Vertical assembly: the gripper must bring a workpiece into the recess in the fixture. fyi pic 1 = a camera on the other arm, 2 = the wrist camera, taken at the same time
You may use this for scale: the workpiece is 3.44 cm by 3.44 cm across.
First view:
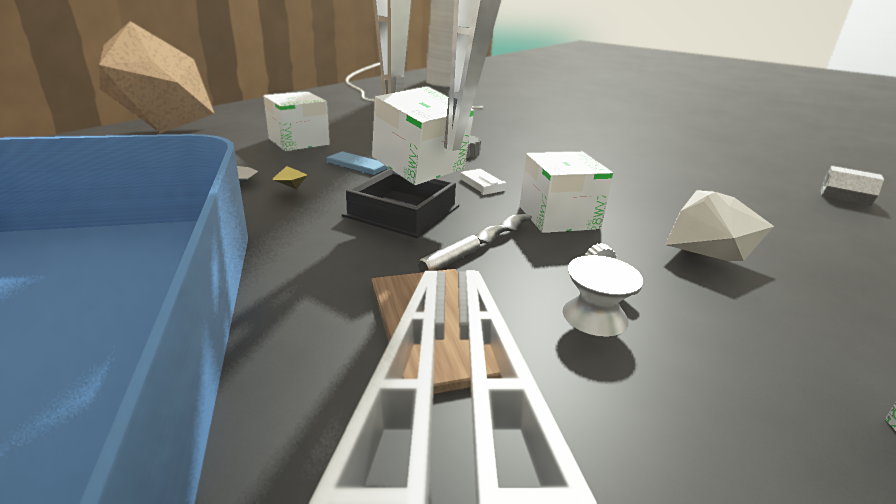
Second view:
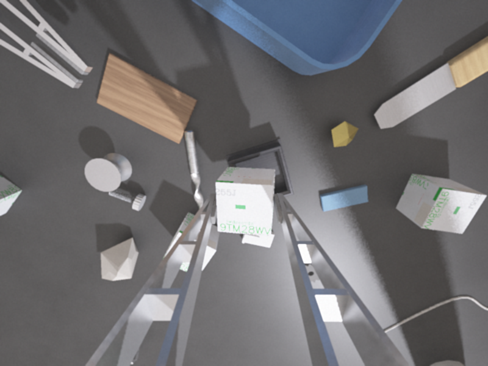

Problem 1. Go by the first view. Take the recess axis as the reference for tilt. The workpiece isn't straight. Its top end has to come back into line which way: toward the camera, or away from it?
away
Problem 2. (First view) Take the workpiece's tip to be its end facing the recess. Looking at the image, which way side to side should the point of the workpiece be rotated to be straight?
Right
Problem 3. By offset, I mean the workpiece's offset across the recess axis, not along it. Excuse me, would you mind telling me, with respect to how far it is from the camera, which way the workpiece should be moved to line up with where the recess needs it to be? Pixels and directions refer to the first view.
Farther from the camera
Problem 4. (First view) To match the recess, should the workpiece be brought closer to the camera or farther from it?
Farther
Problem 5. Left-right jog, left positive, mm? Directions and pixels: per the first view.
8.2 mm
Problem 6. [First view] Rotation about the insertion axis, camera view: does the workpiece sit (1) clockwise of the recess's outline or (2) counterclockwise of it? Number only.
1
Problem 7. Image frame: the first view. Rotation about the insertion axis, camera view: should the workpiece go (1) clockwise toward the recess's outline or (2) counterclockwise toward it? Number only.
2
